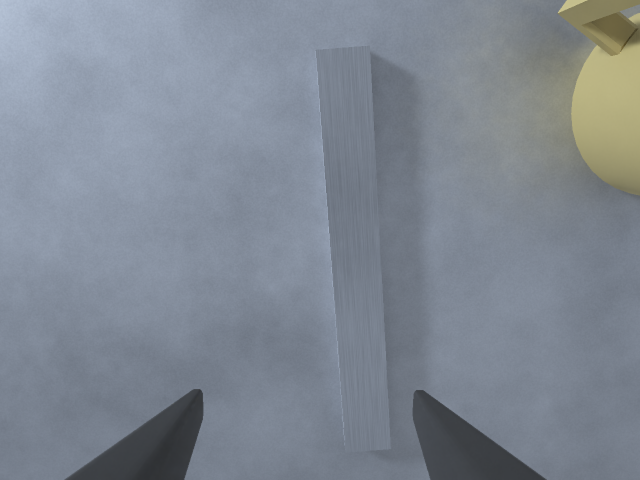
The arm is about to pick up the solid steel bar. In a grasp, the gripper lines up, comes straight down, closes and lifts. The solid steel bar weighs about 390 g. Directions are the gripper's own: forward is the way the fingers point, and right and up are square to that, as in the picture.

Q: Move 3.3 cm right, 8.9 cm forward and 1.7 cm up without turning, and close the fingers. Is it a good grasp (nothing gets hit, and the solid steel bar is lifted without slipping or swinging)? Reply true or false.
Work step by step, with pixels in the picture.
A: Open fingertips: (313, 267) and (450, 268)
Their height above the table: 0.6 cm
Way in: clear.
The fingers overlap it by 0.6 cm from their tips.
Width at the pads: 2.2 cm
Once gripped, the pads press on it head-on.
Weight: about 390 g
Center of mass: (355, 263), 0.2 cm horizontally from the middle of where it's gripped
The pads can hold that.
Answer: true
